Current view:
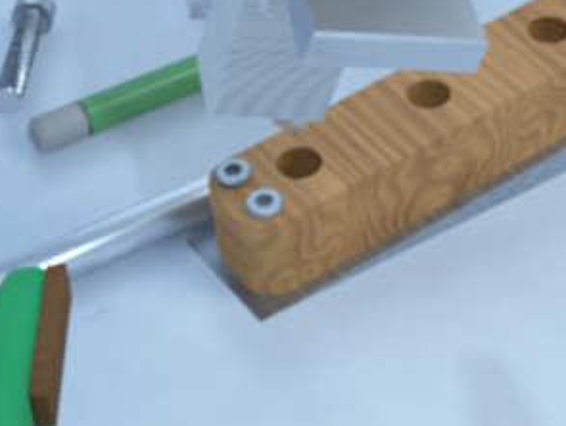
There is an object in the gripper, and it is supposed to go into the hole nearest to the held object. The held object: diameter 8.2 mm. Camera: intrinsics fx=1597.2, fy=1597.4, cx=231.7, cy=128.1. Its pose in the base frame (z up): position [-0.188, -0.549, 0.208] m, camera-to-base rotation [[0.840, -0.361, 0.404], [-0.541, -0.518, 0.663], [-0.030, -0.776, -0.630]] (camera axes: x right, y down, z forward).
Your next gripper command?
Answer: Swing the object's tail end 16.0° right and 10.1° to the far side, pivoting on its tip. Shift the object 0.8 mm left and 3.4 mm to the far side. Then guide it straight in.

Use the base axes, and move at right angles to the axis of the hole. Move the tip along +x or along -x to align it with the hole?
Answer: +x

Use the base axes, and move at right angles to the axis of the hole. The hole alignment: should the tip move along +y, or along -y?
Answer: +y

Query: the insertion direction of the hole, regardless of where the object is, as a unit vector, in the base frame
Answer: [0.09, 0.00, -1.00]

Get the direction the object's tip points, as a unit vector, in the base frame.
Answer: [0.41, 0.00, -0.91]

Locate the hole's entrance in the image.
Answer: [299, 162]

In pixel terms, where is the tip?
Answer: [299, 123]

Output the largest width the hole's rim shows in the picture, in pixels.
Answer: 46 px

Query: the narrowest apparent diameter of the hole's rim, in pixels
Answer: 32 px

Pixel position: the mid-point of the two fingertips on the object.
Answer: [247, 43]

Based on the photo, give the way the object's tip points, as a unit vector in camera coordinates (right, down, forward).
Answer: [0.37, 0.56, 0.74]

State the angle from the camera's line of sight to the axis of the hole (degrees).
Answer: 46.9°

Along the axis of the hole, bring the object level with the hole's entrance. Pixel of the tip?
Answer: [304, 175]

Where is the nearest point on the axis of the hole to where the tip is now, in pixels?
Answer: [293, 111]

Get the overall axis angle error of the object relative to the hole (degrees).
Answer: 18.8°
